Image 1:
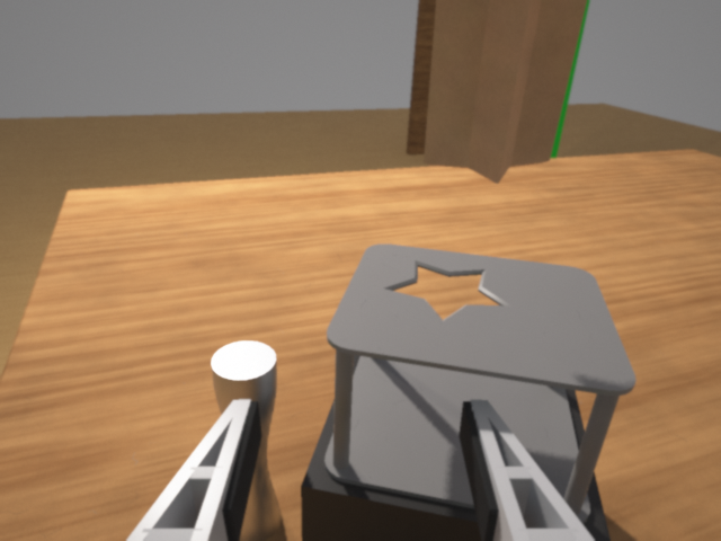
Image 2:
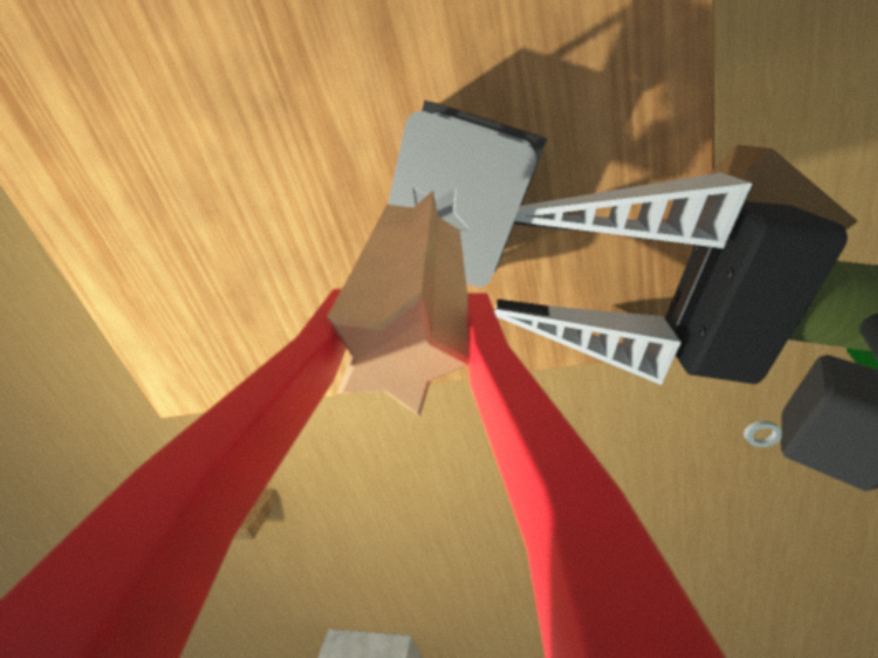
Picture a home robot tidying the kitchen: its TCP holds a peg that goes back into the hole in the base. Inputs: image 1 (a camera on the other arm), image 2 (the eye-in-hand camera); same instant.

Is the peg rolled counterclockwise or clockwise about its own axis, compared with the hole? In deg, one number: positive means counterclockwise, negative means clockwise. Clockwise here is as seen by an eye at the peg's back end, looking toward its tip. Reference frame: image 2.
14.4

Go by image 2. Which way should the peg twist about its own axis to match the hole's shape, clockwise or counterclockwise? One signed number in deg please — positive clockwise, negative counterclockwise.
14.4

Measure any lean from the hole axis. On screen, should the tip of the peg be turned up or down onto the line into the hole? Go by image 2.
down

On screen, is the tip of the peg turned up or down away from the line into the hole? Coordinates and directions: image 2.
up
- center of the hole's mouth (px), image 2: (435, 218)
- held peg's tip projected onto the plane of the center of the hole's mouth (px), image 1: (462, 288)

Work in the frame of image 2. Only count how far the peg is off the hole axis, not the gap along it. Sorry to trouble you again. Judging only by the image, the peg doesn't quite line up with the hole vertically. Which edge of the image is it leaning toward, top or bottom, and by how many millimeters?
Top, 4.5 mm
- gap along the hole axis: 42.0 mm
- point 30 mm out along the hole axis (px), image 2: (423, 231)
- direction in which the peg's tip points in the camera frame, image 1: [0.00, 0.80, 0.60]

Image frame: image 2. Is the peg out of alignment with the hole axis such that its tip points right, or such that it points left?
left

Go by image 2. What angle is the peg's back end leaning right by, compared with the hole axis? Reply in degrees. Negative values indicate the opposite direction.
9.7
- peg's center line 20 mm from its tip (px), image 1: (492, 83)

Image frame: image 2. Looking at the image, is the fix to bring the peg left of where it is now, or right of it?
The fix is to bring it left.

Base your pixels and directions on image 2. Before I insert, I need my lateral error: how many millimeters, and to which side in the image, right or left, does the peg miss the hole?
1.0 mm, right
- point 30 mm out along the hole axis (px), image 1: (459, 196)
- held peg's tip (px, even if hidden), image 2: (420, 228)
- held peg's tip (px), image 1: (481, 156)
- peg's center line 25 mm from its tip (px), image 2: (416, 246)
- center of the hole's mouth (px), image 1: (447, 287)
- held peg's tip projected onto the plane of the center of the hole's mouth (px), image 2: (437, 210)

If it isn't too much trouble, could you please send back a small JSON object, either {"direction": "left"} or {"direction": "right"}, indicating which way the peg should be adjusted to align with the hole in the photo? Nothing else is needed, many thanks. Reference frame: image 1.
{"direction": "left"}

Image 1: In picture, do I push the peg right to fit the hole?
No
